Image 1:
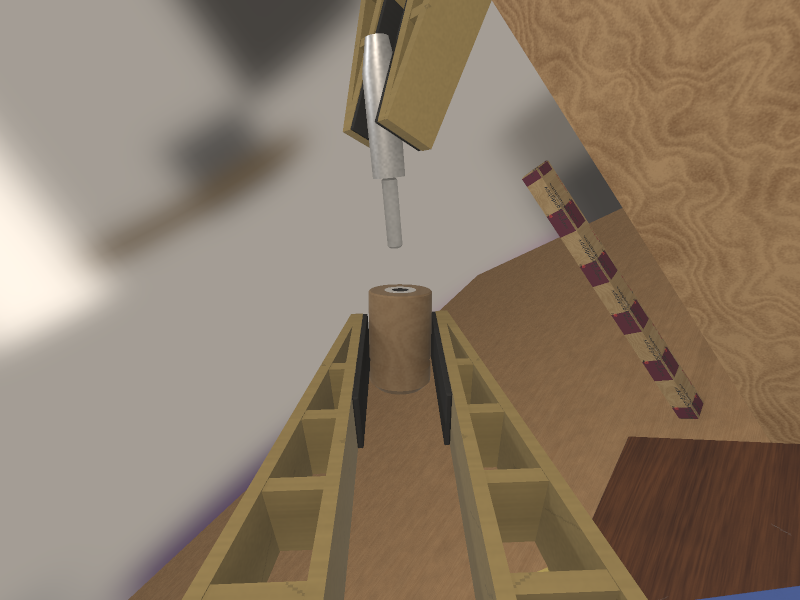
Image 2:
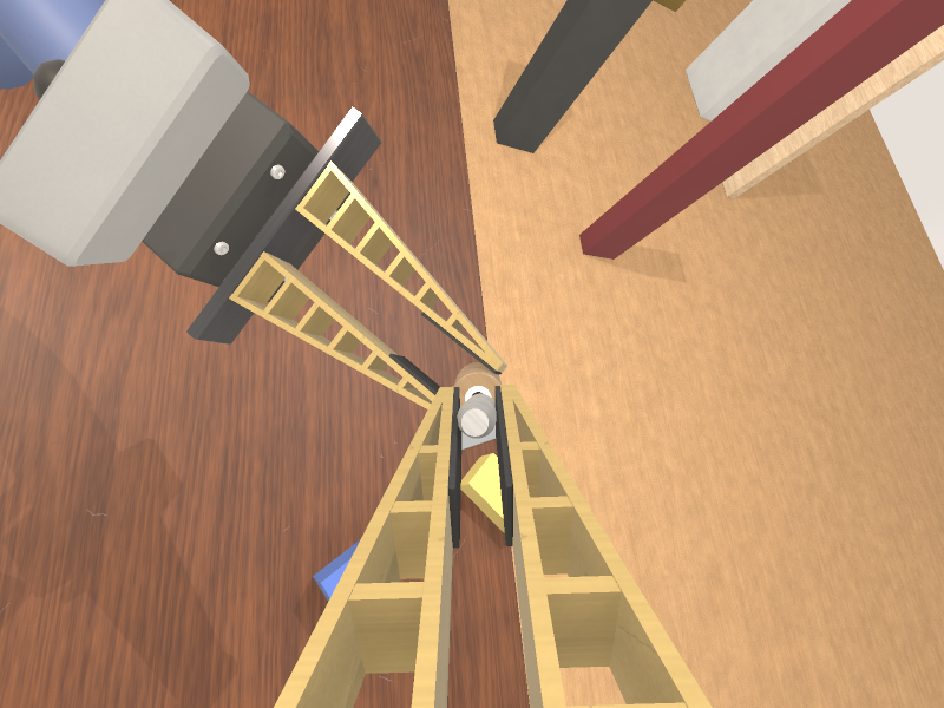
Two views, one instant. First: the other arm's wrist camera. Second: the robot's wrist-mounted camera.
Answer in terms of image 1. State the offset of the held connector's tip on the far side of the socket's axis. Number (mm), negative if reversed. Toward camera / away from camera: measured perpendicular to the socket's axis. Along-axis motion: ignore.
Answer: +0.6
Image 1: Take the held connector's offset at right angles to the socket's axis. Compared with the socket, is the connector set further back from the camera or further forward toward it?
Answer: Further back
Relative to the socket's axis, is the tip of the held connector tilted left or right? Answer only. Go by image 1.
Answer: Right
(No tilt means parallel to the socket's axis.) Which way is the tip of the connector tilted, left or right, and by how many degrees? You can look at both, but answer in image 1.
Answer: Right, 5 degrees
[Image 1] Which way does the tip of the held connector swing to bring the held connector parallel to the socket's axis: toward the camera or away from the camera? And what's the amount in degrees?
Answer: Toward, 7°
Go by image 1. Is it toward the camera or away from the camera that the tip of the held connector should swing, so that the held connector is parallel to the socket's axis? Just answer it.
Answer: Toward
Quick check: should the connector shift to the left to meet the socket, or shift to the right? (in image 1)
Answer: It should shift to the right.
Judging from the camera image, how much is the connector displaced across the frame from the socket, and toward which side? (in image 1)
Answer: 1.4 mm toward the left
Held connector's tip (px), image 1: [395, 247]
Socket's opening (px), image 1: [400, 289]
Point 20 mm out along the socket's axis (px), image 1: [400, 215]
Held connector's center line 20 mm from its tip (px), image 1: [388, 169]
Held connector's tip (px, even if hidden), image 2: [482, 404]
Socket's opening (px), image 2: [478, 398]
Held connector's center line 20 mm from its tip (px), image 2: [480, 410]
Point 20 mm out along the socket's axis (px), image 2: [478, 413]
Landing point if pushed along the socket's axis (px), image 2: [482, 396]
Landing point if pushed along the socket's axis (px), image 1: [395, 289]
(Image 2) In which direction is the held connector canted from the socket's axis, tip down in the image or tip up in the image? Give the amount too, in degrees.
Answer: Down, 8°
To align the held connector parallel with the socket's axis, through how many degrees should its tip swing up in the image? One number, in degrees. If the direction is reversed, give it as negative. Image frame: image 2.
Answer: +8
